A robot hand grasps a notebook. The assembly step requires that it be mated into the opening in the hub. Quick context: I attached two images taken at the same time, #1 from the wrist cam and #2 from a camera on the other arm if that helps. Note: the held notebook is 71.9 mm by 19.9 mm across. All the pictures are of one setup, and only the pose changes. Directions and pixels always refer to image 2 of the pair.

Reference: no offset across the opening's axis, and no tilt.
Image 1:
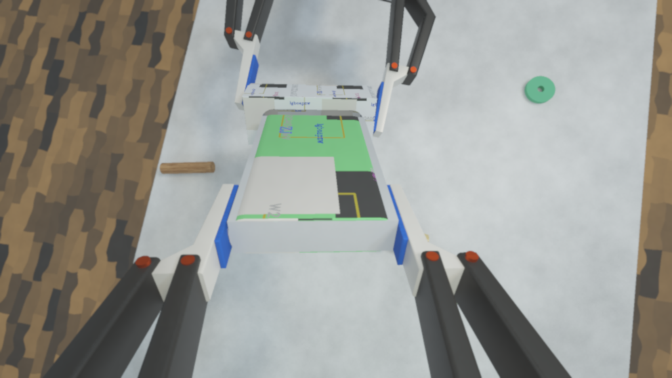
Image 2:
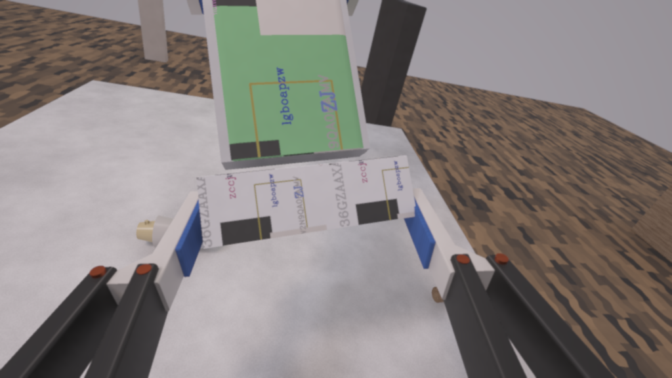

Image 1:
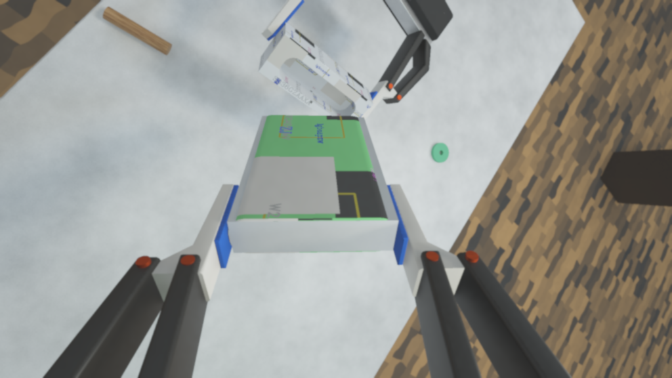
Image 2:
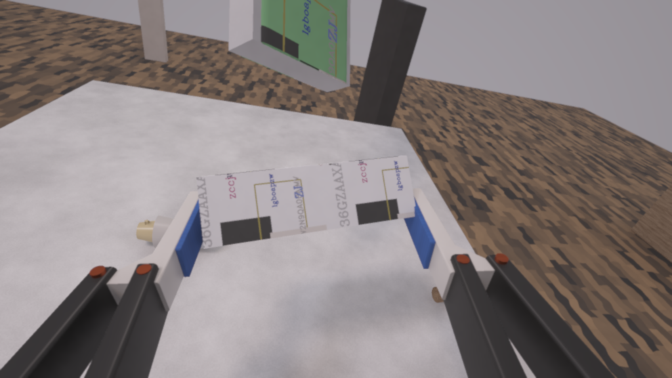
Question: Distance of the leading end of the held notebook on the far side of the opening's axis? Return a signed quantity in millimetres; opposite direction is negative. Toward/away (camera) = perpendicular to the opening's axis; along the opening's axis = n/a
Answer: 5.7

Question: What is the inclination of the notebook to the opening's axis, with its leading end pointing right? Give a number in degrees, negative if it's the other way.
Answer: -9

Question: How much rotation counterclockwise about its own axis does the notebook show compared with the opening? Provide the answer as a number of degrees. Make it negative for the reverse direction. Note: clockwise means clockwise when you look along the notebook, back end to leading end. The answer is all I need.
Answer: 38

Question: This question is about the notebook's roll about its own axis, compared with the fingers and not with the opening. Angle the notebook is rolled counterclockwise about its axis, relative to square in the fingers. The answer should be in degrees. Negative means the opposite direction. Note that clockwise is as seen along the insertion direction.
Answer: 0

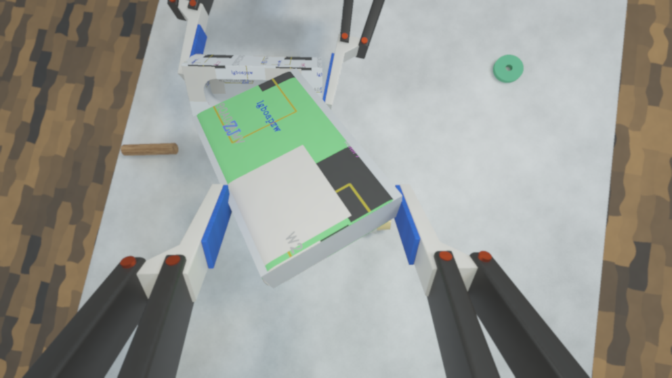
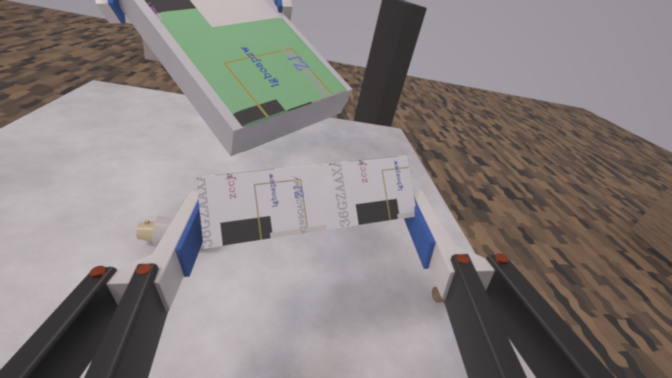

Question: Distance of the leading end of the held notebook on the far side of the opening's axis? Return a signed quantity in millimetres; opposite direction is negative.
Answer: -3.6

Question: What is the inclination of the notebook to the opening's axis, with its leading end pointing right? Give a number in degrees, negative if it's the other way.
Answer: 29

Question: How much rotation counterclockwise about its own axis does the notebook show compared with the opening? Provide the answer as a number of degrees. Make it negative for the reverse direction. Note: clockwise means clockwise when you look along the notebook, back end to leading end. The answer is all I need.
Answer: 16

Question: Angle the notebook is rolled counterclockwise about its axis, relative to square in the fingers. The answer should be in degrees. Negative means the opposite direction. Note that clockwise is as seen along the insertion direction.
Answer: 12

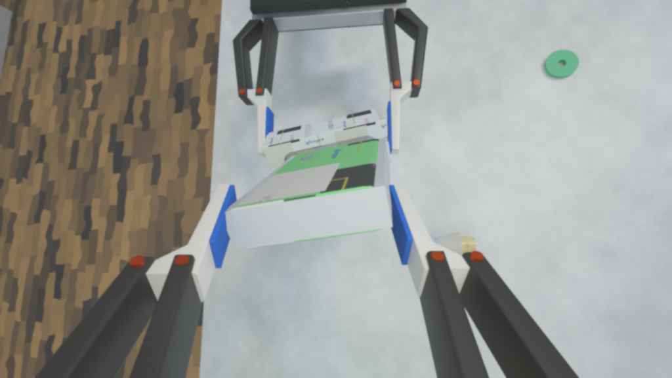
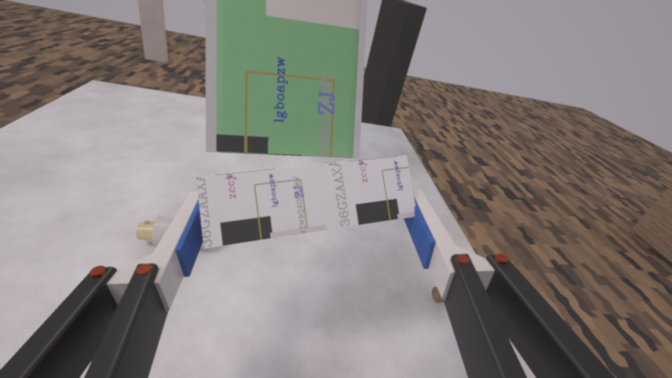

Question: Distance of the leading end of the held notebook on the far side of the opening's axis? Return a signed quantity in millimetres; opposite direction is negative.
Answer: -2.0

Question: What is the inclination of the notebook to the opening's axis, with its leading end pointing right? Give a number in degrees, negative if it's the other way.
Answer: -9

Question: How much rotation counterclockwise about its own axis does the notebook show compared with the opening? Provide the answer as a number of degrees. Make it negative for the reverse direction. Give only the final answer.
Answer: 1

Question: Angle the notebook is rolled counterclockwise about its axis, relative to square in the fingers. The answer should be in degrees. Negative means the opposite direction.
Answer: 14

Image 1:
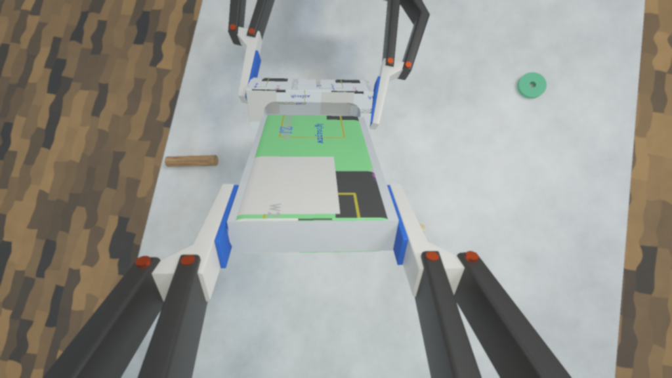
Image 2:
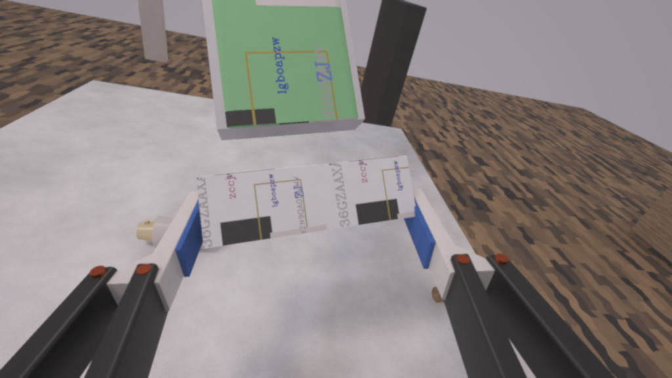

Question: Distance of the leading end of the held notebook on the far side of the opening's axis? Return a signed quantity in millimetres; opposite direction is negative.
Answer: 0.0

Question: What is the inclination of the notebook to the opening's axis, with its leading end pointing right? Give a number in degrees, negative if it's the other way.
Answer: 0

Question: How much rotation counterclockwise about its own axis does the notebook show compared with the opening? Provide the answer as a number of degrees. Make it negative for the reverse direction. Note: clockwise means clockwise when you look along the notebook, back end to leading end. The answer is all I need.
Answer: 0

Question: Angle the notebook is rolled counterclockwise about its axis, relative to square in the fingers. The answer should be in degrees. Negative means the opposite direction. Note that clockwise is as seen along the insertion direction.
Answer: 0

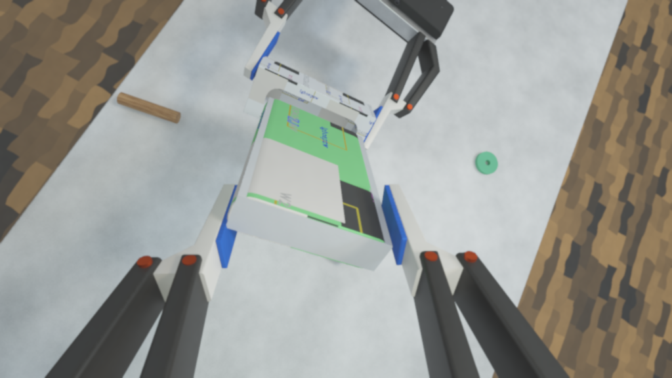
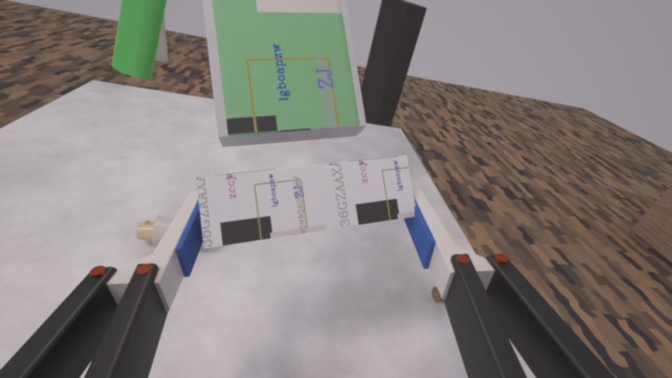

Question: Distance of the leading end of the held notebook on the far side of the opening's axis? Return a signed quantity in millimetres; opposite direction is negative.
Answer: -0.1

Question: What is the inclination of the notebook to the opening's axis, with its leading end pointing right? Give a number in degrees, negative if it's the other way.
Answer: 0

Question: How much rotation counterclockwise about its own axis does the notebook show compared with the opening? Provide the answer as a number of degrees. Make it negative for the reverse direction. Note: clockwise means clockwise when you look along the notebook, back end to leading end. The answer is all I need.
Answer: 0

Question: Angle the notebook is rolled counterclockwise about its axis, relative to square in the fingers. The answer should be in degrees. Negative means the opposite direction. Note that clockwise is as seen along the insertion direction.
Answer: -24
